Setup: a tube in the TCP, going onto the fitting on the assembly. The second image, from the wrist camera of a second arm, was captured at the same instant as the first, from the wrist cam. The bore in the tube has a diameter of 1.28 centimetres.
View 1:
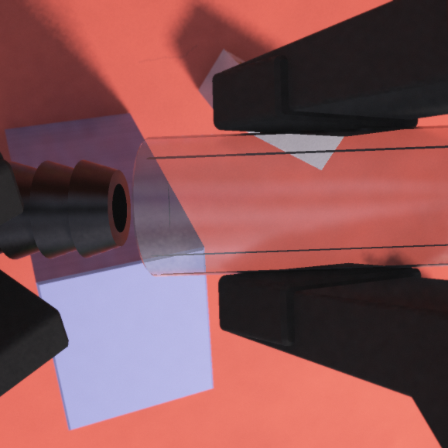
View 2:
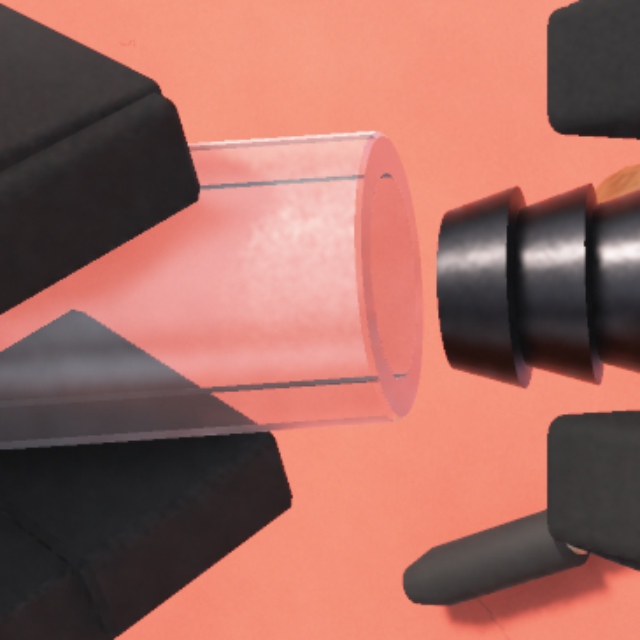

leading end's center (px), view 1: [152, 207]
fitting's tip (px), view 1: [119, 208]
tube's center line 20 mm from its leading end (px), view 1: [307, 201]
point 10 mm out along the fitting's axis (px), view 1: [199, 206]
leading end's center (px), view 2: [394, 276]
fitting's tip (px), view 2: [452, 290]
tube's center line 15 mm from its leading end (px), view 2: [150, 292]
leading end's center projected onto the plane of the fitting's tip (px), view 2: [455, 274]
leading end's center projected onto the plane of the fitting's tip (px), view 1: [123, 207]

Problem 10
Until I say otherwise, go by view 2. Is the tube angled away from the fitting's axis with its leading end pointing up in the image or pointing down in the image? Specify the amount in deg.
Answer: 2° up

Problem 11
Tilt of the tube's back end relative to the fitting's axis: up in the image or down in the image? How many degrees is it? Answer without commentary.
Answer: 2° down

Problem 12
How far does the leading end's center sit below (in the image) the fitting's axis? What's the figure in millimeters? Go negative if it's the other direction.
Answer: -1.0

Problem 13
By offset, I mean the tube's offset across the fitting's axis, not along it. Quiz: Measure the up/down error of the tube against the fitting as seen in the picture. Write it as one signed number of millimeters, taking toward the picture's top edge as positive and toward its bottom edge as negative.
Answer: +1.0 mm

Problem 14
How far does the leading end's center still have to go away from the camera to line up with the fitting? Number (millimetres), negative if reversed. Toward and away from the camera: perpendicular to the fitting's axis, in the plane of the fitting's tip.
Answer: -1.3

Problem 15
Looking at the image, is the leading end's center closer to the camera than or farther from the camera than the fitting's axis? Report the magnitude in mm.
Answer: 1.3 mm farther

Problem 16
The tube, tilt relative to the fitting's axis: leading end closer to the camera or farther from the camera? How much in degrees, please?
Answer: 1° farther

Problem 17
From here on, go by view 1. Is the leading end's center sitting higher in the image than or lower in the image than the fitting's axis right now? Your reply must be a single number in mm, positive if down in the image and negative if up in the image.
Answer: -0.1

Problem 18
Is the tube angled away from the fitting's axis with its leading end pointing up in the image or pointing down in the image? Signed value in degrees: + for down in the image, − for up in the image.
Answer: 1
